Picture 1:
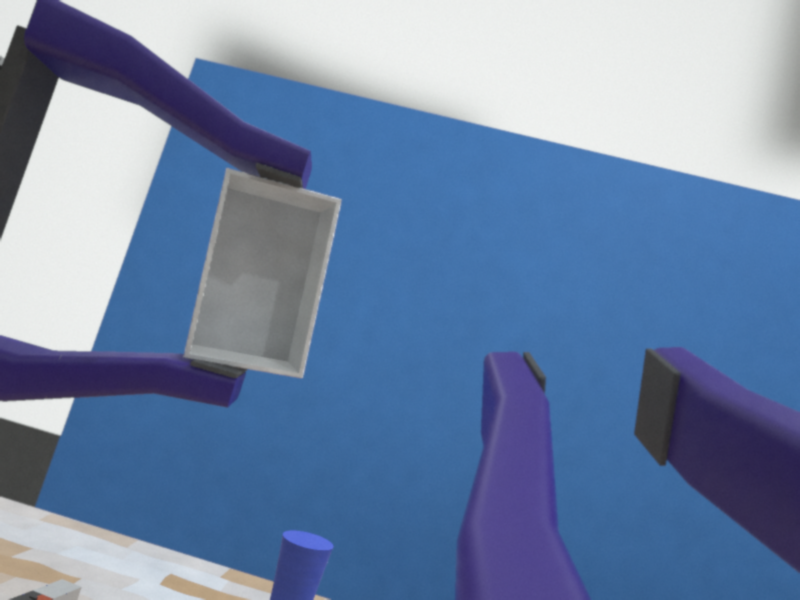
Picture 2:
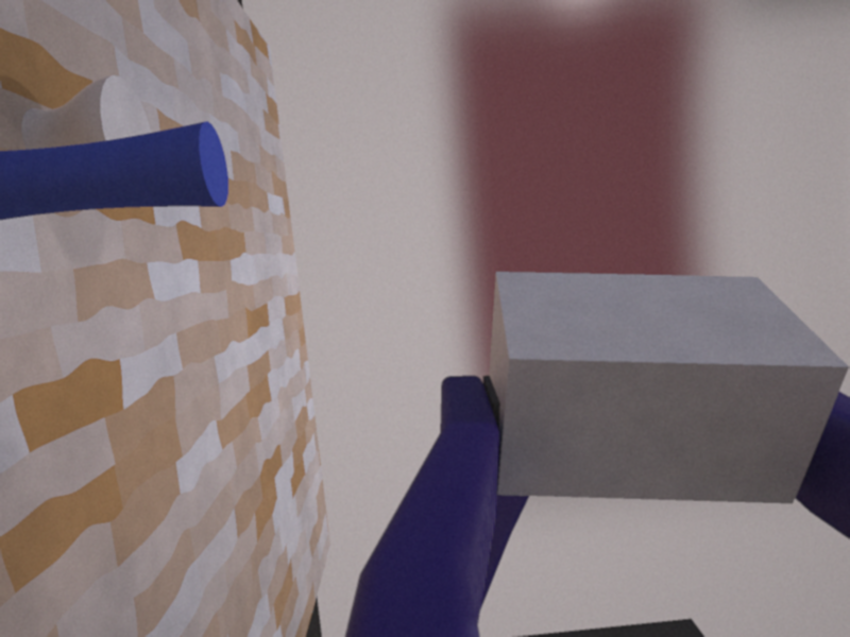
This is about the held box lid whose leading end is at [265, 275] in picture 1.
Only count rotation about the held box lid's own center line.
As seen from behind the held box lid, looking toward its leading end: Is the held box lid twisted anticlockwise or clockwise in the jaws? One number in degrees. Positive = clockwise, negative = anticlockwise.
5
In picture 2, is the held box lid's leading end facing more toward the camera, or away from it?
Away
